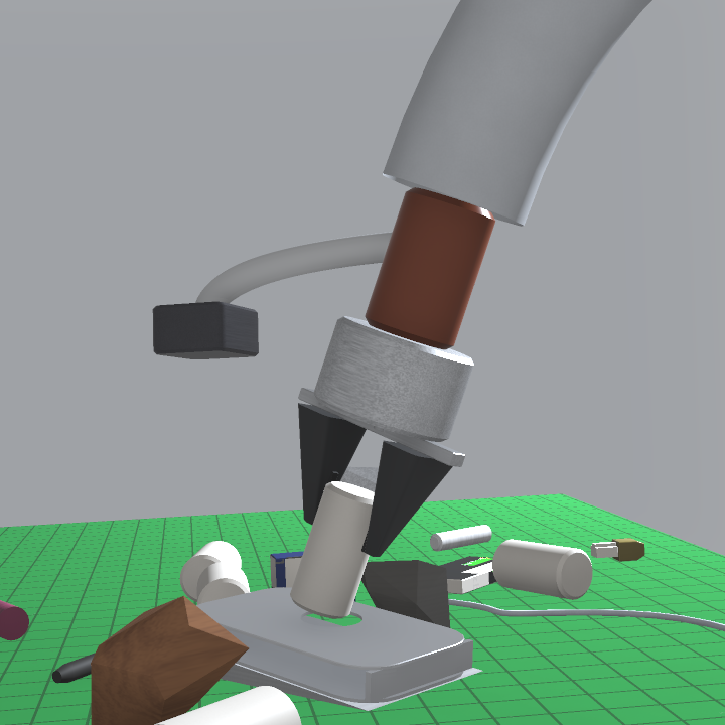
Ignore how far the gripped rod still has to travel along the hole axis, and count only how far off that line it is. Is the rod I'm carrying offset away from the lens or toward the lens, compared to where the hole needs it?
It's offset toward the lens.
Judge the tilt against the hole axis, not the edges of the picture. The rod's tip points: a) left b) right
a
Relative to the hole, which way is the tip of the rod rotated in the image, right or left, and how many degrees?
Left, 16 degrees
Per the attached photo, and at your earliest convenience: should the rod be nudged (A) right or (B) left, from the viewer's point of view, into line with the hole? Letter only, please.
A
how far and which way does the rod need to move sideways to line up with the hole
6.2 mm right
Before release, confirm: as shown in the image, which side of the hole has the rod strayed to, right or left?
Left
